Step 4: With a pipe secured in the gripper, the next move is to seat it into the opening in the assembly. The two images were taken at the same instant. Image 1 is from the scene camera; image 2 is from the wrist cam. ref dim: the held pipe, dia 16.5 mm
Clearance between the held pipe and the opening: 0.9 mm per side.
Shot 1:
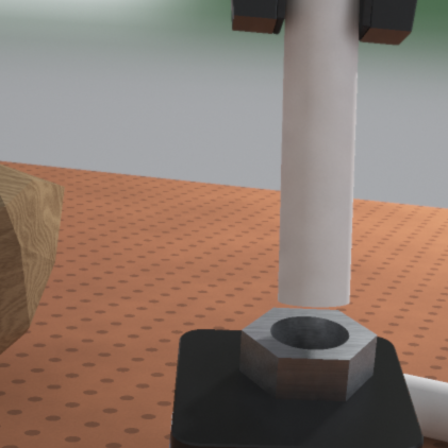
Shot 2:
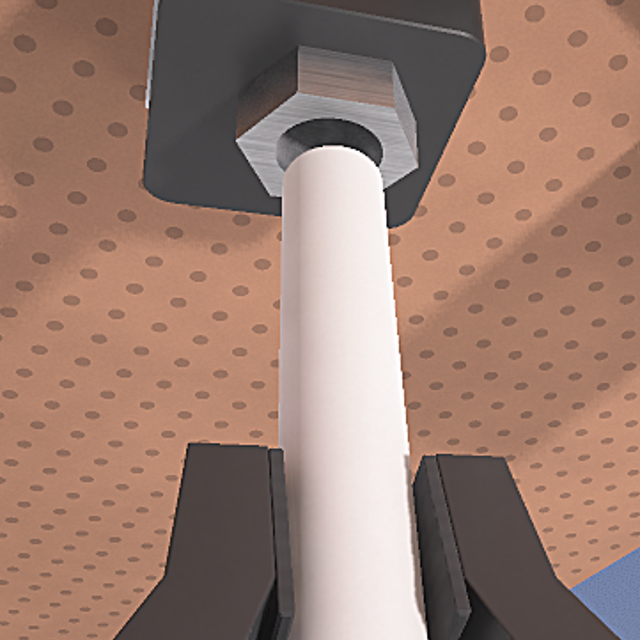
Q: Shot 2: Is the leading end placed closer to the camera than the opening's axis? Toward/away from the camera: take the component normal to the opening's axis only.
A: Yes
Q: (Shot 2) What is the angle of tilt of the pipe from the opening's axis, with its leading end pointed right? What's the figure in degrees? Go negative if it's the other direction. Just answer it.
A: -1
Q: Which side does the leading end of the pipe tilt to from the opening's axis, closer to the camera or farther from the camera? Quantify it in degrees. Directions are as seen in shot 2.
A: 14 degrees farther
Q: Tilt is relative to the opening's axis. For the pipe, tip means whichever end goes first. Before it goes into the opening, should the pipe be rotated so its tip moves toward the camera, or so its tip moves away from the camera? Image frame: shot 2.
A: It should be rotated so its tip moves toward the camera.
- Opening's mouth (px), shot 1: (309, 332)
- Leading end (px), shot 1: (313, 301)
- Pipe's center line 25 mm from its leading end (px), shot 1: (316, 192)
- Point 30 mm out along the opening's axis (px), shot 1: (319, 210)
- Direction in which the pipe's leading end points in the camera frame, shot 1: [-0.03, 0.99, 0.15]
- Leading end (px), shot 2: (332, 186)
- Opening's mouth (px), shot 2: (329, 154)
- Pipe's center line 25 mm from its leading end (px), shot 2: (337, 290)
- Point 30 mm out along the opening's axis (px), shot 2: (329, 304)
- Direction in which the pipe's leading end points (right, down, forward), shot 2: [-0.11, -0.69, 0.72]
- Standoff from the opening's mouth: 8 mm
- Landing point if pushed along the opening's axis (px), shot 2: (332, 151)
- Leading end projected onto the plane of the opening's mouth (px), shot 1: (311, 330)
